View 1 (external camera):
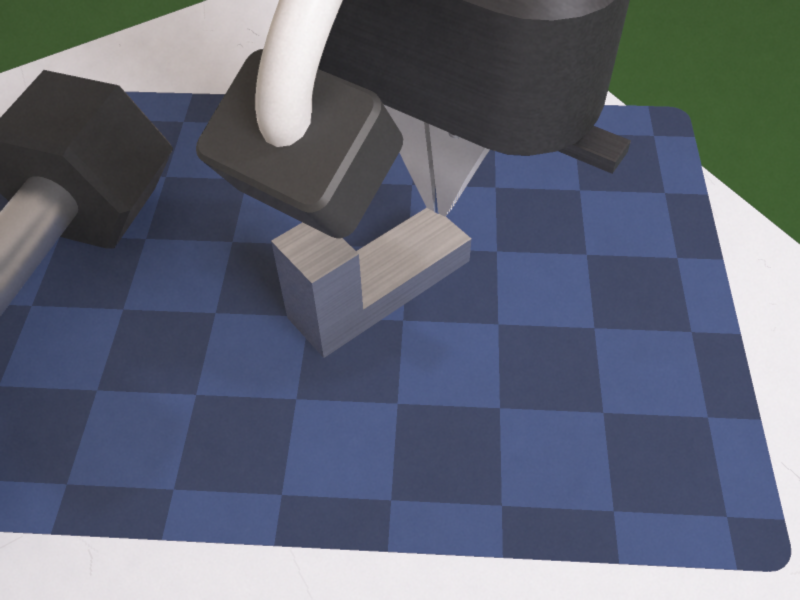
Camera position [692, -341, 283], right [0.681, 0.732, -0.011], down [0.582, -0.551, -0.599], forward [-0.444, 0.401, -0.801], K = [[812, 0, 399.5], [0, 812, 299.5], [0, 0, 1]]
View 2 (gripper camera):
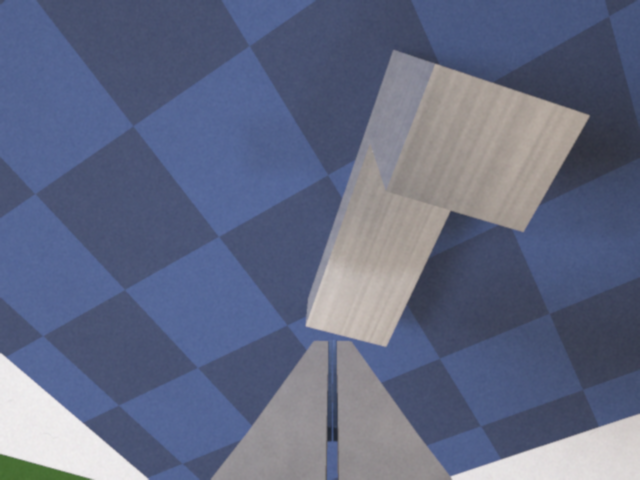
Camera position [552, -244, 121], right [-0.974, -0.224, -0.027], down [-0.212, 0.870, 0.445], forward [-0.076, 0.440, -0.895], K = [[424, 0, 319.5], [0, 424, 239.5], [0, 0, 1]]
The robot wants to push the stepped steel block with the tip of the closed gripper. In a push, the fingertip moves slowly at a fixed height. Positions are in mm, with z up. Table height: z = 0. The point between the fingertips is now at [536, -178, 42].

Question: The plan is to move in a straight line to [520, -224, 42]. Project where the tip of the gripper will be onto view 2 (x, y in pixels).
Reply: [468, 179]

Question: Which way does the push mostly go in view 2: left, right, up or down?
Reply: up

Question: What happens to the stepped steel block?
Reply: It slides along with almost no turn.
